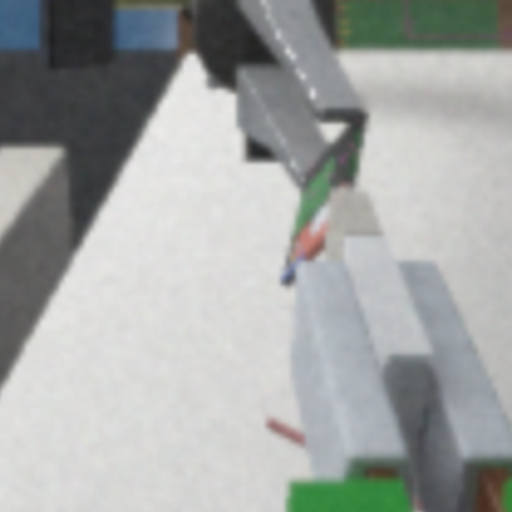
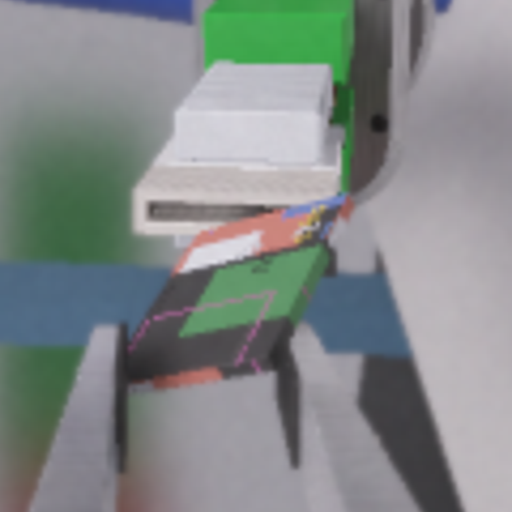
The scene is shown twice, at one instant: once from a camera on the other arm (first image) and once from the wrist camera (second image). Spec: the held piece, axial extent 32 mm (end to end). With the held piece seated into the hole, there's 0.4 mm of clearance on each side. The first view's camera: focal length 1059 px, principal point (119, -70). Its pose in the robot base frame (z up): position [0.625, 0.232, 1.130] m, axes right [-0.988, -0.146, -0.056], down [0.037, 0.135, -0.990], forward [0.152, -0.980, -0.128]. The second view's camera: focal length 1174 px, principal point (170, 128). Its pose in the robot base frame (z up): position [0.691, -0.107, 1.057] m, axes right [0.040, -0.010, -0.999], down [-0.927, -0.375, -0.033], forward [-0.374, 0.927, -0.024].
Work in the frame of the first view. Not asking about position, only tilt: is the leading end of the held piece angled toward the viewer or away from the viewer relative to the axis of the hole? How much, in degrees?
away, 8°
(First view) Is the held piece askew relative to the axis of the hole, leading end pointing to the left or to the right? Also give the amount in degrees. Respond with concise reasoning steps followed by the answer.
Leading end at (313, 255)
30 mm back along its center line: (335, 150)
If it were straight, that would be at (289, 172)
The difference has a component of 50.4 px to the right
At about 4.6 px/mm, that's 50.4 / 4.6 = 11.0 mm
Its back end leans asin(11.0 / 30) = 22° that way, so its leading end points to the left
=> left, 22°
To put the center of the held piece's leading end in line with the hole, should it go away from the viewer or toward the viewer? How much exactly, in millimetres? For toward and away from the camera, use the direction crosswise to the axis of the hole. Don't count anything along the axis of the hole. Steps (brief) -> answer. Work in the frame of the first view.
The first view: leading end at (313, 255), hole at (342, 257)
The second view: leading end at (274, 218), hole at (231, 215)
Let g be the gap along the axis, d the offset away from the first view's camera, and s the offset to the right in the first view
s ≈ -5.2 mm
In the first view it looks 1.8 mm out along the axis: 0.6 g - 0.8 d - 0.02 s = 1.8
In the second view it looks 5.4 mm across the axis (right is positive): 1.0 d + 0.06 s = 5.4
Solving: g = 10.4 mm, d = 5.7 mm
=> toward, 5.7 mm
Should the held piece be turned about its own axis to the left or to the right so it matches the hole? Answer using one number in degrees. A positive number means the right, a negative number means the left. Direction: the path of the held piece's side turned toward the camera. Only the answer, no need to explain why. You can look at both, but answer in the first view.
-25
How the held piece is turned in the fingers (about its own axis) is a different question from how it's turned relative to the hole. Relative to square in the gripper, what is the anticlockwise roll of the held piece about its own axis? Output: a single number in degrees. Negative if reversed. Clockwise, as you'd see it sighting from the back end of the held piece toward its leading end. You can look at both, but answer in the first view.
31
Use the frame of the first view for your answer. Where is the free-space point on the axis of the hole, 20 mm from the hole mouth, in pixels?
(322, 196)
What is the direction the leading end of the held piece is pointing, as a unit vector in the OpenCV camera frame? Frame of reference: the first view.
[-0.31, 0.51, -0.80]
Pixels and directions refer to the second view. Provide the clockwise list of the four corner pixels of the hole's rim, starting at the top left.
(146, 202), (318, 208), (318, 228), (147, 221)
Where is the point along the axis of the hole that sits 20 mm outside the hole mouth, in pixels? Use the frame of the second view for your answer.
(212, 263)
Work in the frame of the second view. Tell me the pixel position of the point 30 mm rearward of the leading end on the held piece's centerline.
(189, 368)
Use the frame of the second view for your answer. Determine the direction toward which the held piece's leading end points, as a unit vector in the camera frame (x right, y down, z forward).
[0.39, -0.51, 0.77]
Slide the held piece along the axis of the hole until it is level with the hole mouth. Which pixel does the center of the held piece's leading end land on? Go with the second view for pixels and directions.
(280, 196)
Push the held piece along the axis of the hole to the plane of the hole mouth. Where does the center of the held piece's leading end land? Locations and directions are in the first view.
(322, 289)
